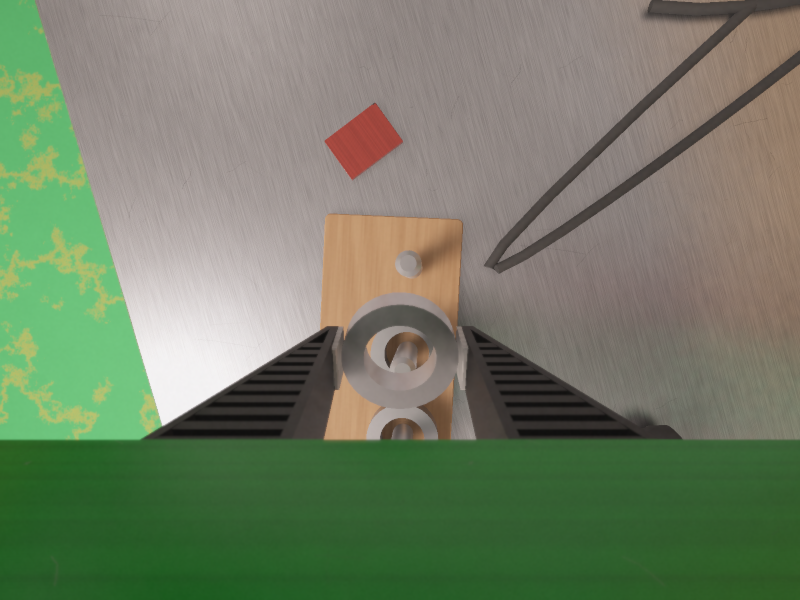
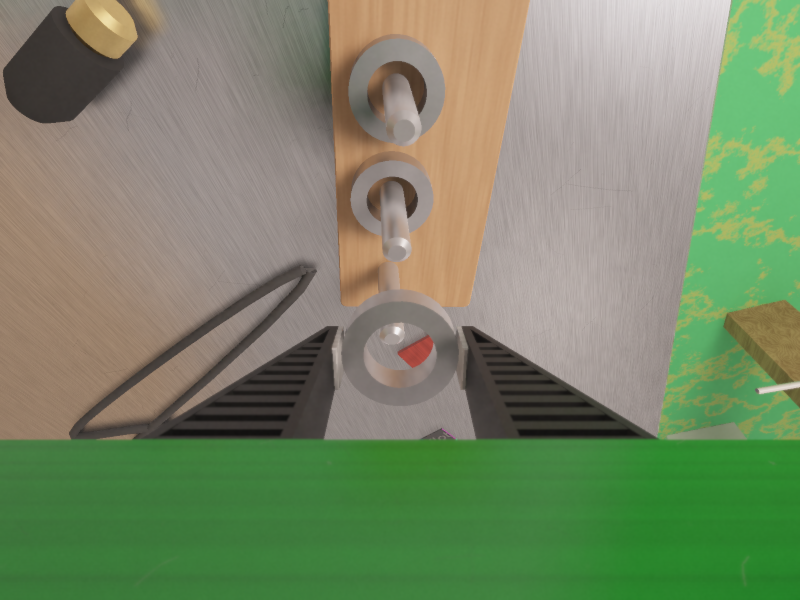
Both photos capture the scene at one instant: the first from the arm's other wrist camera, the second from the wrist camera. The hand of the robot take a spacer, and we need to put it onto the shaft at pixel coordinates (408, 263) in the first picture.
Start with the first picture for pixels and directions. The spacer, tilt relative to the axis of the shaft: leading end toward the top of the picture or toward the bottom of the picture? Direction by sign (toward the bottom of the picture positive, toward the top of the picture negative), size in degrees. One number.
-18.5
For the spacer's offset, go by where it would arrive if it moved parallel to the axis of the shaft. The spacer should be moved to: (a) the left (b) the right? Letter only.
b
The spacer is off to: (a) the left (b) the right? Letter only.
a
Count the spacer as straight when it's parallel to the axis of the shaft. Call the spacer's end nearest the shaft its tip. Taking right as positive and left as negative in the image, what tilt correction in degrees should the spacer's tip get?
3.1°
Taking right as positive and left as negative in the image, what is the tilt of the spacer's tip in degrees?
-3.1°
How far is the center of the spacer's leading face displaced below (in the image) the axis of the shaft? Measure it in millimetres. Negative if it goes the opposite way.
27
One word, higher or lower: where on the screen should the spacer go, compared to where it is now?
higher
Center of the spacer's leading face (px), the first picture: [400, 343]
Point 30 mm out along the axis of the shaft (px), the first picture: [404, 258]
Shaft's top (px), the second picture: [392, 339]
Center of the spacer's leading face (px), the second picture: [399, 340]
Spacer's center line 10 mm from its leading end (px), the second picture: [399, 355]
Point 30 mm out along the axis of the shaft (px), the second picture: [395, 398]
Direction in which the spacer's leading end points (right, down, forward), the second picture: [0.00, -0.35, 0.94]
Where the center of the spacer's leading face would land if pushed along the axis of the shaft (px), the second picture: [395, 286]
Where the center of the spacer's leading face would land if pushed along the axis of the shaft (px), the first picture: [404, 333]
